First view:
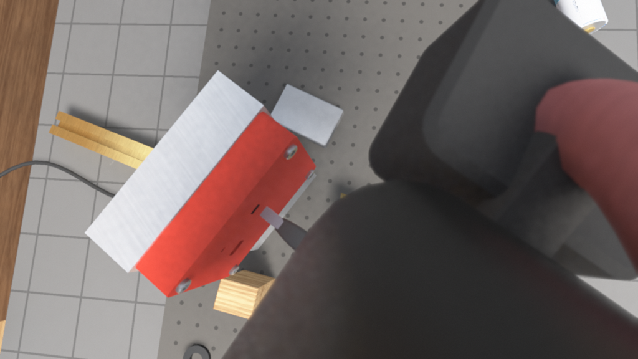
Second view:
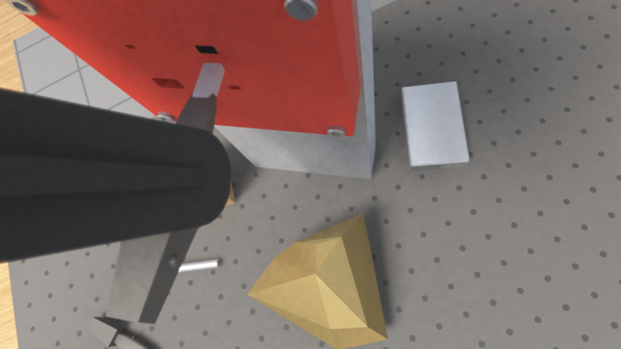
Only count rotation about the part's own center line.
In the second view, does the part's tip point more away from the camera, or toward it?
Away
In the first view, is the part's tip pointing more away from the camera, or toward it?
Away
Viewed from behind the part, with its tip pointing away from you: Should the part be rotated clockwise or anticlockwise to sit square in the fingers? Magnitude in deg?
Anticlockwise, 14 degrees
